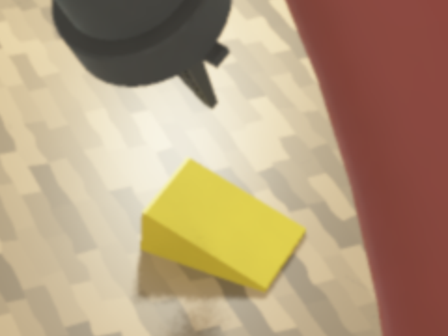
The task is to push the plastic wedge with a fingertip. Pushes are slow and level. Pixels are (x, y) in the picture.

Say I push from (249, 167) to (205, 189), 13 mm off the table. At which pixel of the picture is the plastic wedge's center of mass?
(208, 223)

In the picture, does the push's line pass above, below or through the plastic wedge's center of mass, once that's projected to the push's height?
Above it

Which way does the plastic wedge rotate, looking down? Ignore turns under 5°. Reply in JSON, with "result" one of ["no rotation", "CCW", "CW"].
{"result": "CCW"}
